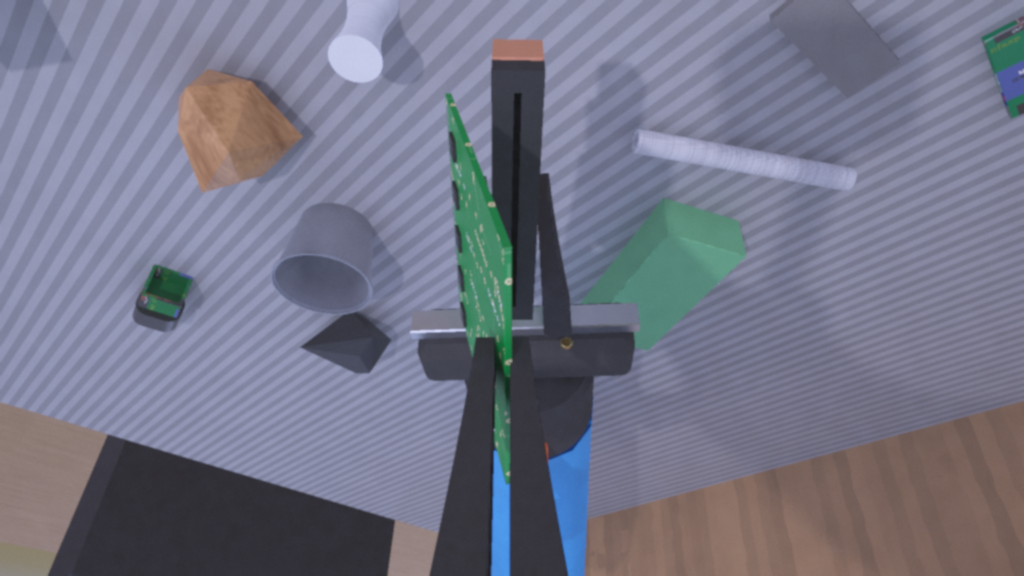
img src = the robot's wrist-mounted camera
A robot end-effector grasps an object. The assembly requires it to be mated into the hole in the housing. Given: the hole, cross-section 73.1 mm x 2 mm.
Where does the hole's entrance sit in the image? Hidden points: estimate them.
[515, 213]
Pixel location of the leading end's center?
[455, 213]
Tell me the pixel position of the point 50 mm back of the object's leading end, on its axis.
[490, 326]
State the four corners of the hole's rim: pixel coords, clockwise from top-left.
[513, 96], [521, 96], [515, 304], [509, 304]
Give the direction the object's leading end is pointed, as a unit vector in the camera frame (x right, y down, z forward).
[-0.23, -0.63, 0.74]
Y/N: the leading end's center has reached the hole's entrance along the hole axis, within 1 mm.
yes
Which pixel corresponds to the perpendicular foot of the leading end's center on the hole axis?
[515, 213]
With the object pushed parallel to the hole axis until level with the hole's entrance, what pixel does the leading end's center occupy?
[455, 212]
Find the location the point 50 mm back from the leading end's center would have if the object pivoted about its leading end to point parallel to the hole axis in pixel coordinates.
[442, 330]
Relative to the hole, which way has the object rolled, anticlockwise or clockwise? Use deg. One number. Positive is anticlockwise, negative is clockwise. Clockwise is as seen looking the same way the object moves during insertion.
1
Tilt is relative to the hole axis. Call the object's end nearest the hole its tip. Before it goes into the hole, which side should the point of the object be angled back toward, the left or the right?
It should be angled back toward the right.
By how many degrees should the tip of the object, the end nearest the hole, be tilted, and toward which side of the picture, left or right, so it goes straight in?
13° to the right
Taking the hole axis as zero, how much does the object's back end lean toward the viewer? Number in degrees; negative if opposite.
1
